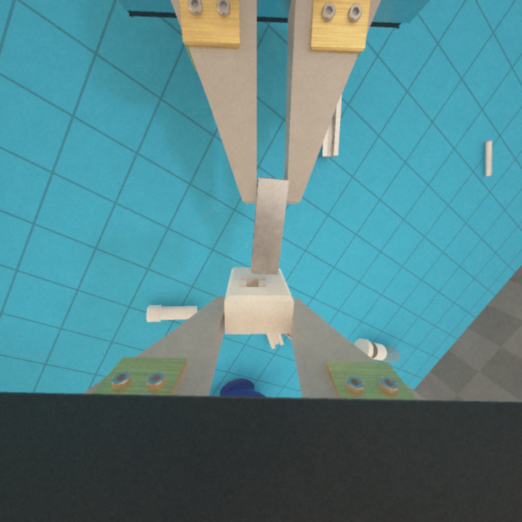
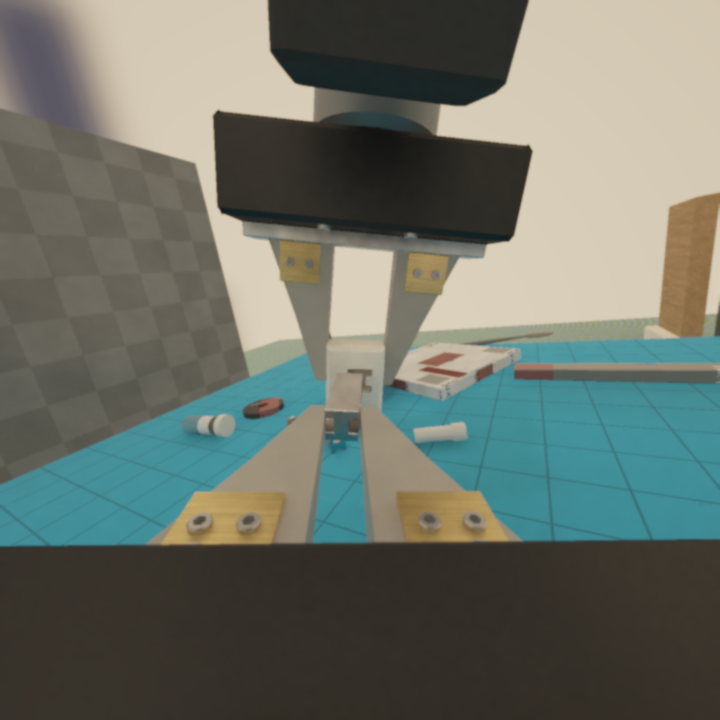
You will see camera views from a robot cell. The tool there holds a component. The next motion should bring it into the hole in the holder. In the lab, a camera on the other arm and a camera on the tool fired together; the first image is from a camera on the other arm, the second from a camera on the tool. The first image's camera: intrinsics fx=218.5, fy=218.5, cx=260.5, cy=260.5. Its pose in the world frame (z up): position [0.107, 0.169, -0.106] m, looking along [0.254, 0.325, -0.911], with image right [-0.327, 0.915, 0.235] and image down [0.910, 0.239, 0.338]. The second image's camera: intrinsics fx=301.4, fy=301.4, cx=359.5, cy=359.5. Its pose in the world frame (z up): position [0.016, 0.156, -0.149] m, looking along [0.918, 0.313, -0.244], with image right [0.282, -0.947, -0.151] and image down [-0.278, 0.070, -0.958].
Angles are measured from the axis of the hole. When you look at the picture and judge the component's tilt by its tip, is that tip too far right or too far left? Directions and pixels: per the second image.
The tip is too far right.
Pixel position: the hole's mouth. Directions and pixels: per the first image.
(252, 281)
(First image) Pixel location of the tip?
(263, 269)
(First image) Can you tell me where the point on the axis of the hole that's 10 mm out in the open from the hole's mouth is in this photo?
(253, 260)
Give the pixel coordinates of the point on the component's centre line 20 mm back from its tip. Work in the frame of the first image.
(268, 224)
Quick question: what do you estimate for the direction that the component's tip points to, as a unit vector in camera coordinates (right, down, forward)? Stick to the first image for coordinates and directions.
[-0.09, 0.95, 0.30]
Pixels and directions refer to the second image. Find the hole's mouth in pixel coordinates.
(359, 380)
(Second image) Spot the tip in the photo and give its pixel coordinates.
(349, 384)
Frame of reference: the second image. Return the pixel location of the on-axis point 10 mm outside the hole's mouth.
(360, 389)
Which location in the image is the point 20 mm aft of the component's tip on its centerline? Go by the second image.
(345, 403)
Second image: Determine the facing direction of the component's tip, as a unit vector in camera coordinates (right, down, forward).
[0.04, -0.28, 0.96]
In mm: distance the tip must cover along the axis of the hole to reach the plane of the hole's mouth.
5.8 mm
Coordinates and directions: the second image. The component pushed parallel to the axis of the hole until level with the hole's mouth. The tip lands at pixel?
(349, 380)
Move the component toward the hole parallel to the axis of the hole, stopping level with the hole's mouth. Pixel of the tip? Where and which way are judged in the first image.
(263, 282)
